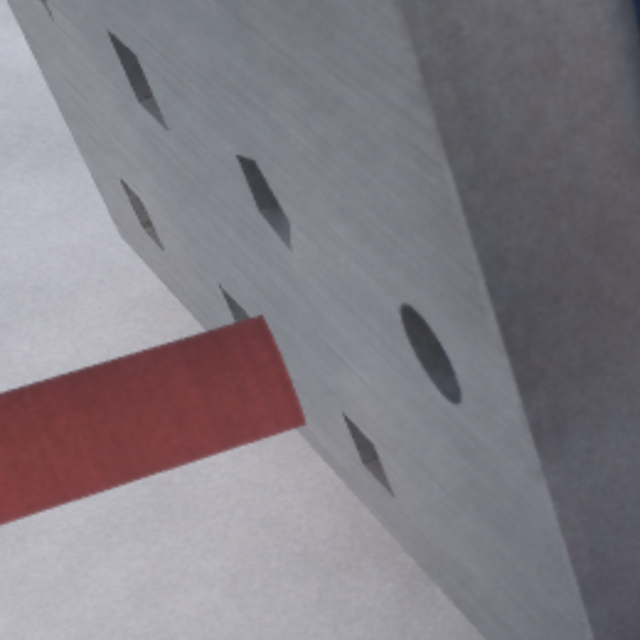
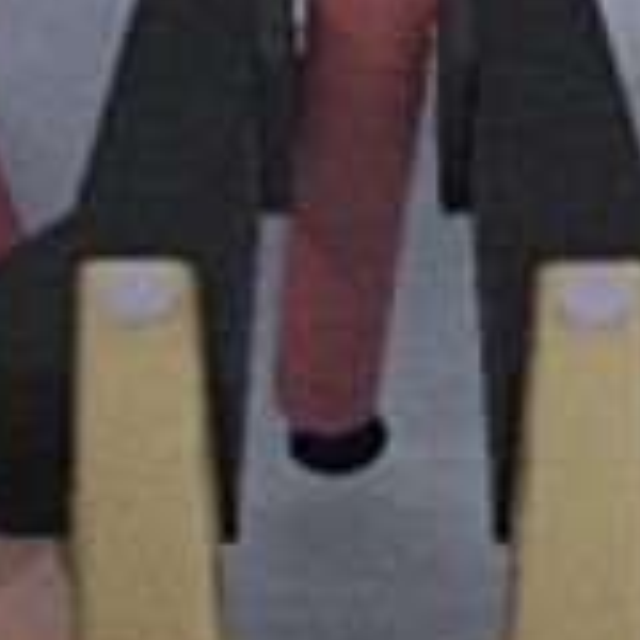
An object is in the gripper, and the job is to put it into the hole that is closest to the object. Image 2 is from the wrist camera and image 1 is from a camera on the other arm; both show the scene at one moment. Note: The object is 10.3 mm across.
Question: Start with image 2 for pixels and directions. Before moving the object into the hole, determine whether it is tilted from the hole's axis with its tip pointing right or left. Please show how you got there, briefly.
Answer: Tip at (324, 391)
30 mm back along its center line: (352, 163)
If it were straight, that would be at (292, 150)
The difference has a component of 57.5 px right
At about 12.07 px/mm, that's 57.5 / 12.07 = 4.8 mm
Its back end leans asin(4.8 / 30) = 9° that way, so its tip points left
Answer: Left

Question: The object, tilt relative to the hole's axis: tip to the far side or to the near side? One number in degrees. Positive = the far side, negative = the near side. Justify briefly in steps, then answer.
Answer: If it were straight, the object would be seen about 43° from end-on
It's seen about 39° from end-on
Its back end leans 43 - 39 = 4° to the near side, so its tip points to the far side
Answer: 4

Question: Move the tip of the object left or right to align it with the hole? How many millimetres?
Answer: Right, 0.6 mm

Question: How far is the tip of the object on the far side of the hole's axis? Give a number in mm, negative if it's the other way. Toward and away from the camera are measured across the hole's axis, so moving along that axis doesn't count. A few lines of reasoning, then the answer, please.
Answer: Image 2: tip at (324, 391), hole at (337, 436)
Image 1: tip at (283, 370), hole at (430, 354)
Let g be the gap along the axis, d the offset away from image 2's camera, and s the offset to the right in image 2
s ≈ -0.6 mm
In image 2 it looks 4.4 mm out along the axis: 0.66 g + 0.76 d = 4.4
In image 1 it looks 11.6 mm out along the axis: 0.97 g + 0.11 d + 0.21 s = 11.6
Solving: g = 12.7 mm, d = -5.2 mm
Answer: -5.2

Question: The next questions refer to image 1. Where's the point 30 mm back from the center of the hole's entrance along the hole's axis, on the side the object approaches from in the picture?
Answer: (112, 507)

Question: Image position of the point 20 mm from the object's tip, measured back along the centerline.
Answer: (38, 447)

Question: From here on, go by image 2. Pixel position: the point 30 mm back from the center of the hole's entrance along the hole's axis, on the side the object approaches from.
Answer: (308, 220)

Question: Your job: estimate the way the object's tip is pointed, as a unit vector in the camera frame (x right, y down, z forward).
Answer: [-0.10, 0.81, 0.57]

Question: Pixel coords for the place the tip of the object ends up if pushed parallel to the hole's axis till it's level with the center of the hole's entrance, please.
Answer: (336, 475)

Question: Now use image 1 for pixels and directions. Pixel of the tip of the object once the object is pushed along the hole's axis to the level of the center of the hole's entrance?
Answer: (414, 309)
